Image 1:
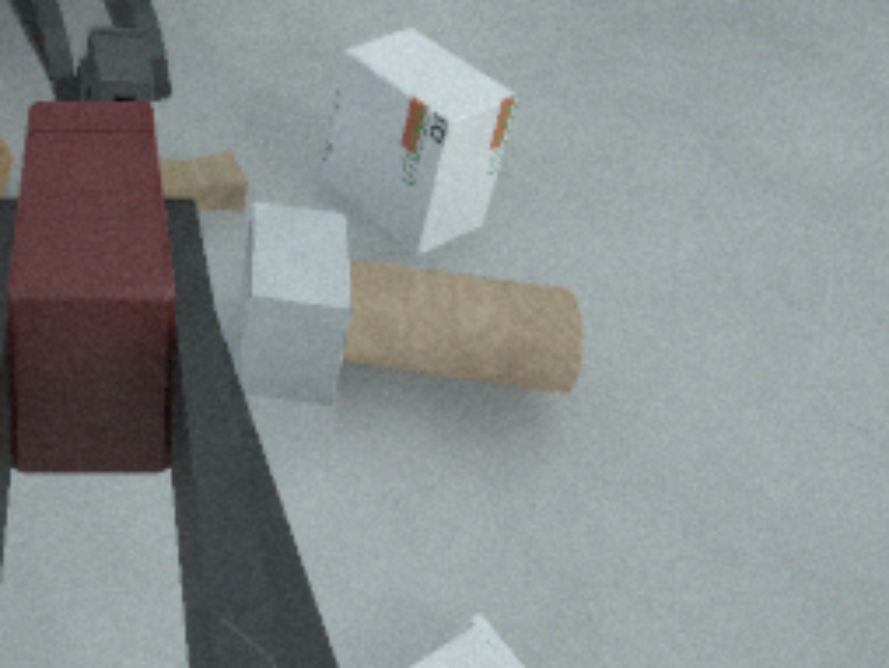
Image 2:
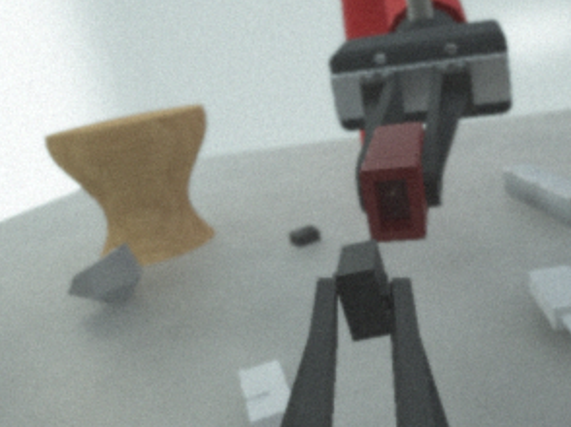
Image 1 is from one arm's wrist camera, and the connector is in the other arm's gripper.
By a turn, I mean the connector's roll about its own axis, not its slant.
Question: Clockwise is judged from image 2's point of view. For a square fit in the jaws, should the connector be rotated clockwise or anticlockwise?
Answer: Clockwise
